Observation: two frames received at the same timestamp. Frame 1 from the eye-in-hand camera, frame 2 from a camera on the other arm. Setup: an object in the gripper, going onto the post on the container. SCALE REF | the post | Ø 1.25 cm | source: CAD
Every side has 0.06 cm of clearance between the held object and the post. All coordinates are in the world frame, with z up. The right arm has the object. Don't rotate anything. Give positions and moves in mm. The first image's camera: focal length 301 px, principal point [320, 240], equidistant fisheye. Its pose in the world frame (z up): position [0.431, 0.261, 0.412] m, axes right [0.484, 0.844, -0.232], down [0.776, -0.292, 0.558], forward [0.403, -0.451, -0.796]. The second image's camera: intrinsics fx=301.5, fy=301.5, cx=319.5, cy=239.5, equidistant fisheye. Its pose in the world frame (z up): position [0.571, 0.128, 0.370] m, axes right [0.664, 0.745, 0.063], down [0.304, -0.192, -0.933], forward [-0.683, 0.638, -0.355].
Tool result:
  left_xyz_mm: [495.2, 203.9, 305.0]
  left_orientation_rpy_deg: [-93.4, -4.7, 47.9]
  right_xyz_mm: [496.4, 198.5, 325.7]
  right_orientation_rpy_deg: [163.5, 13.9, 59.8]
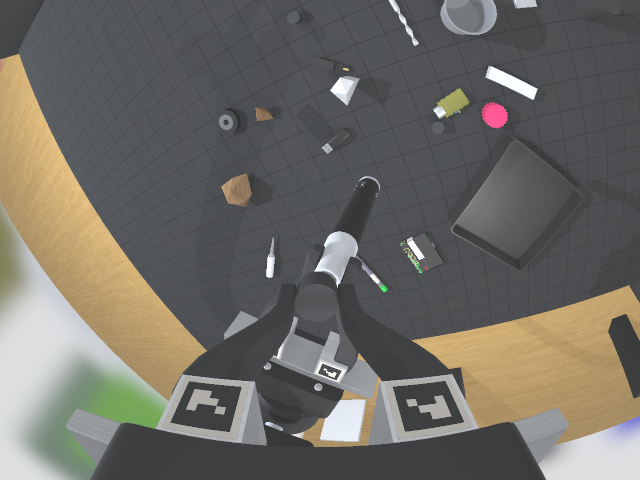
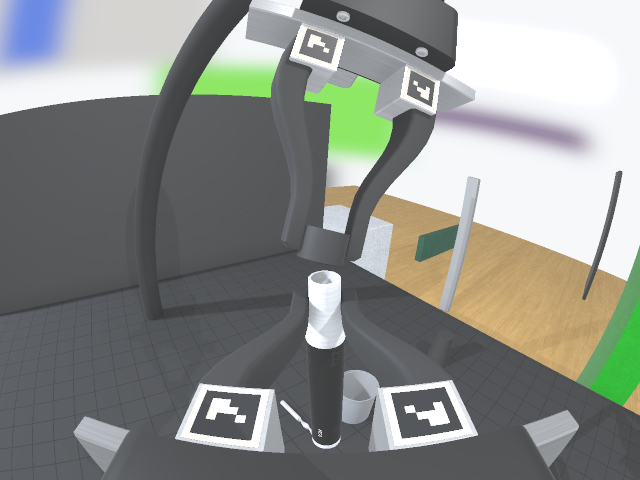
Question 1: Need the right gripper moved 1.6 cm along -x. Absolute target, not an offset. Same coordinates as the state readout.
[480.4, 198.5, 325.7]
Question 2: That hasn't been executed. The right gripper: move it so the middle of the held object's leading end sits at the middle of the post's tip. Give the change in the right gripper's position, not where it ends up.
[1.4, 1.8, -6.8]
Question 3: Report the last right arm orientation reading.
[163.5, 13.9, 59.8]
